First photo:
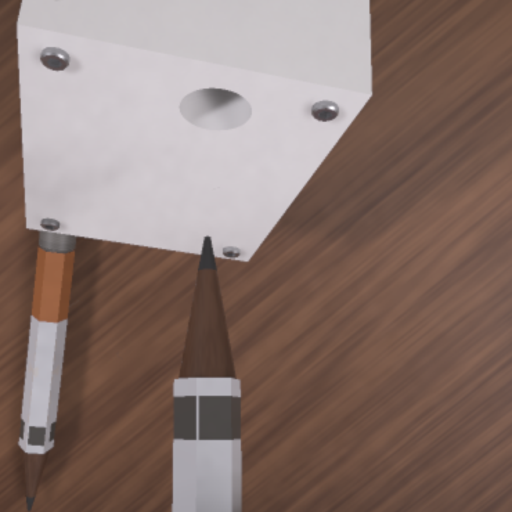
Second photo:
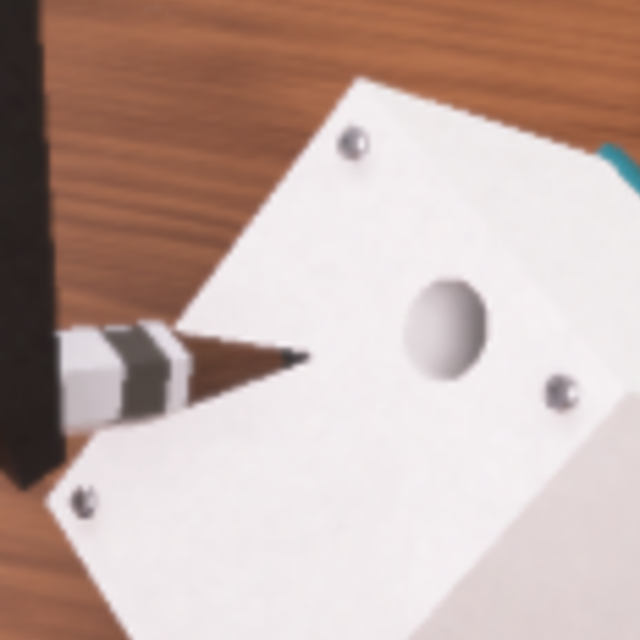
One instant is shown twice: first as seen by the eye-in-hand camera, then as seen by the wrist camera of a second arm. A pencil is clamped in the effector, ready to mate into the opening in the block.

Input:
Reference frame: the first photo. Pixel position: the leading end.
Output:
(207, 237)
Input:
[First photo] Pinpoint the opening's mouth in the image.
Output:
(215, 110)
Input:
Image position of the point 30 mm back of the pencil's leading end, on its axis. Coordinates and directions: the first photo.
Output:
(207, 431)
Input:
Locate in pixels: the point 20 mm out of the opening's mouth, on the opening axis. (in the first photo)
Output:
(206, 220)
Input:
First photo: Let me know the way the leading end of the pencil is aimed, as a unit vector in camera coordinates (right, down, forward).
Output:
[0.00, -0.97, 0.24]
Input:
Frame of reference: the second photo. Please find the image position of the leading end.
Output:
(307, 356)
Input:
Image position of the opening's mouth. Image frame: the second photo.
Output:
(445, 329)
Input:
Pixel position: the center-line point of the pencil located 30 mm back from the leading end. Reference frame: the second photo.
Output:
(99, 379)
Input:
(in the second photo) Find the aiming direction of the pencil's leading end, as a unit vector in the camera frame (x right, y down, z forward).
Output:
[0.69, -0.10, 0.72]
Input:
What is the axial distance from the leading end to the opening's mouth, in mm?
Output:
20.1 mm
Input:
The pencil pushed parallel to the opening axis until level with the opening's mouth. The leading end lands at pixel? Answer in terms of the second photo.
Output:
(421, 374)
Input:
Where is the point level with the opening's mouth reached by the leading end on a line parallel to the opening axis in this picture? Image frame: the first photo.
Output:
(215, 130)
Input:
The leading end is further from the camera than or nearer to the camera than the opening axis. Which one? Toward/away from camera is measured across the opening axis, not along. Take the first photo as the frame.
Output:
Further
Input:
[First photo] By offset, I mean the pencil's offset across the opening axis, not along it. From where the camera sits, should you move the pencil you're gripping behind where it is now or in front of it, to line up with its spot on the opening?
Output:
In front
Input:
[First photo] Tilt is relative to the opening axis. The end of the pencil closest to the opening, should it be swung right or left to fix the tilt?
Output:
It should be swung right.
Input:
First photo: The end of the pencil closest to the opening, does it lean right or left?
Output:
It leans left.
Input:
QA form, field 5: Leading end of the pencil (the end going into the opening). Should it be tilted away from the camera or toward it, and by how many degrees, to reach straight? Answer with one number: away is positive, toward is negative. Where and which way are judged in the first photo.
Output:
9°
